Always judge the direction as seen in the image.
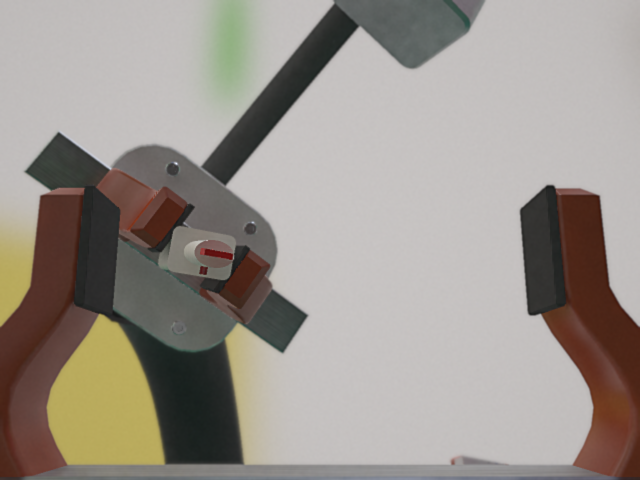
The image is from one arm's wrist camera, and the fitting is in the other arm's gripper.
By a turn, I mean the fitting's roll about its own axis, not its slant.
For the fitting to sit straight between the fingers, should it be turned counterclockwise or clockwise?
Clockwise
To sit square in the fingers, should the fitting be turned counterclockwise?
No
